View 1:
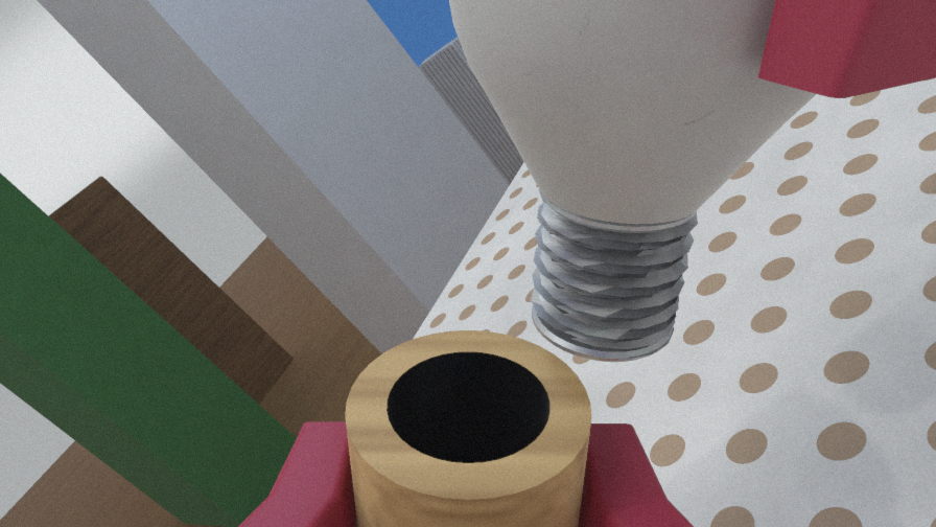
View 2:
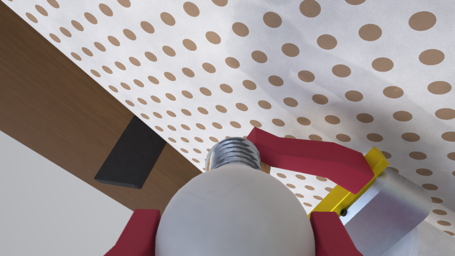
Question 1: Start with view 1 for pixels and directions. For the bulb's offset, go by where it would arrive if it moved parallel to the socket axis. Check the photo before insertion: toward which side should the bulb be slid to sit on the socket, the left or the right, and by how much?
The left, 21 mm
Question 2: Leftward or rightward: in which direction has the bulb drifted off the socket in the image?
Rightward
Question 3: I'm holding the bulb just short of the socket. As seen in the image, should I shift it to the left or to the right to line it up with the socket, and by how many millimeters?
To the left, 21 mm
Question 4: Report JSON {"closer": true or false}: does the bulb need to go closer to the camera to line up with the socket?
{"closer": true}
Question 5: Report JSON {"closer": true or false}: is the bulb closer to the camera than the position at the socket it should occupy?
{"closer": false}
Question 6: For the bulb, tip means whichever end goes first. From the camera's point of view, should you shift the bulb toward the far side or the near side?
The near side
